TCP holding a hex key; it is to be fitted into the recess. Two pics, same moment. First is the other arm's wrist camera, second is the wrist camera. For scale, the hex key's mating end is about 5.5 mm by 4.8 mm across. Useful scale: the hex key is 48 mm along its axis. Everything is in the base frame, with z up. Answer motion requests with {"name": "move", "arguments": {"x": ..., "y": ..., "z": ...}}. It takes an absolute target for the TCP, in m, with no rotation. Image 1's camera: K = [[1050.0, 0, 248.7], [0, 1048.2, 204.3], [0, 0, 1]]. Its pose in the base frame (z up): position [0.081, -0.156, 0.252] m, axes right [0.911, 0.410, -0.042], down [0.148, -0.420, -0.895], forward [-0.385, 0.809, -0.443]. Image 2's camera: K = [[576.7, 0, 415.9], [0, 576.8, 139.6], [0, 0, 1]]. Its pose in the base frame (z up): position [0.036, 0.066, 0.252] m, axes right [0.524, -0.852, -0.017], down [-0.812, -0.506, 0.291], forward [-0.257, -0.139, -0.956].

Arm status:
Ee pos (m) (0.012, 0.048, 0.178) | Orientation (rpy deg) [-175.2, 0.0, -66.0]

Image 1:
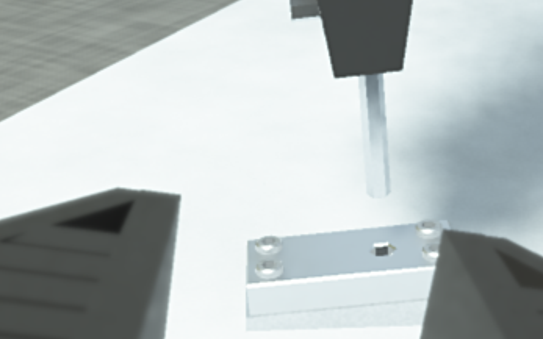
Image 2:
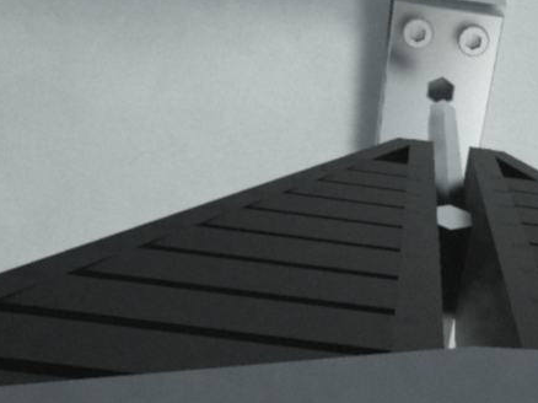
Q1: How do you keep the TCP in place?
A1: {"name": "move", "arguments": {"x": 0.012, "y": 0.048, "z": 0.178}}

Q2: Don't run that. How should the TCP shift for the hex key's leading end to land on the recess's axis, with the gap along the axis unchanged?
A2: {"name": "move", "arguments": {"x": 0.012, "y": 0.048, "z": 0.178}}
